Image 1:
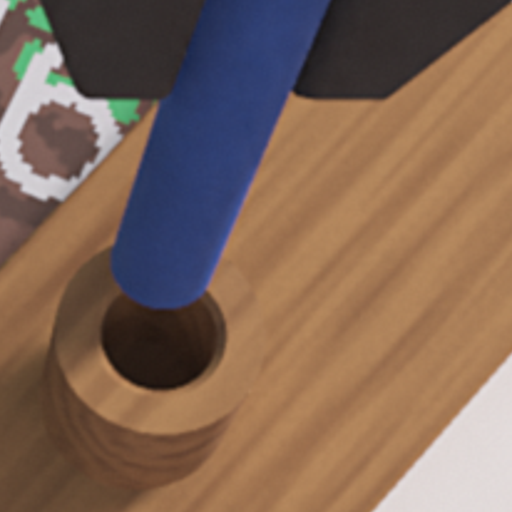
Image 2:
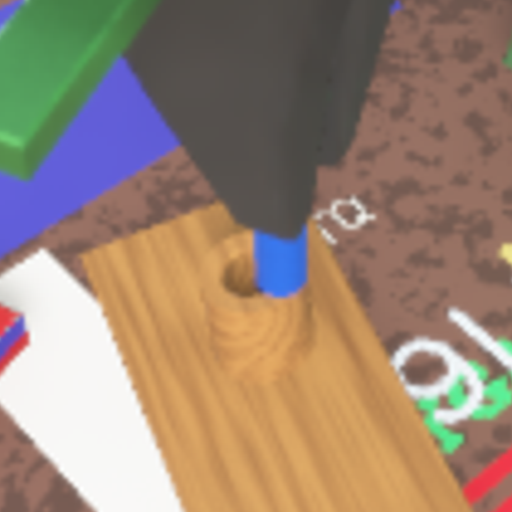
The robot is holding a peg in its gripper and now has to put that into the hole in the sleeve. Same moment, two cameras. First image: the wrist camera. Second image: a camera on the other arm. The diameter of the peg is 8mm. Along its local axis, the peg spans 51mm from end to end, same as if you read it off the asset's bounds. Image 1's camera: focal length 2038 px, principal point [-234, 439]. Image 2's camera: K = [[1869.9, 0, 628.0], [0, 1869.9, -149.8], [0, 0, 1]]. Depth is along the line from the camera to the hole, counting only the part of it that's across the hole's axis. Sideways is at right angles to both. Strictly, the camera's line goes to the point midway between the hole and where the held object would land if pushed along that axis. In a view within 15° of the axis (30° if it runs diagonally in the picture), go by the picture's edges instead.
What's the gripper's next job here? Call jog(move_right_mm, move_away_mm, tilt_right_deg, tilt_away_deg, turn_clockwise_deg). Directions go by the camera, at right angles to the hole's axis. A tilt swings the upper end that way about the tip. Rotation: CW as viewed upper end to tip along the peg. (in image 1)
jog(1.7, -5.0, 0, -8, 0)
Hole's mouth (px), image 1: [159, 333]
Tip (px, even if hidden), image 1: [160, 267]
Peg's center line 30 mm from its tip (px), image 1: [241, 46]
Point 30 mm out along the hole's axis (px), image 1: [217, 182]
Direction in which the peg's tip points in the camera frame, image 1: [0.00, 0.40, 0.92]
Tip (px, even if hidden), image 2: [281, 277]
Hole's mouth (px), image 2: [252, 270]
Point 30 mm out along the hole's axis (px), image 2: [228, 136]
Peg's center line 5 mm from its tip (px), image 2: [281, 258]
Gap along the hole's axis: 0.6 mm
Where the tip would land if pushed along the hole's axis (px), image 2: [282, 279]
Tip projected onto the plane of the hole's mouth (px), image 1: [159, 269]
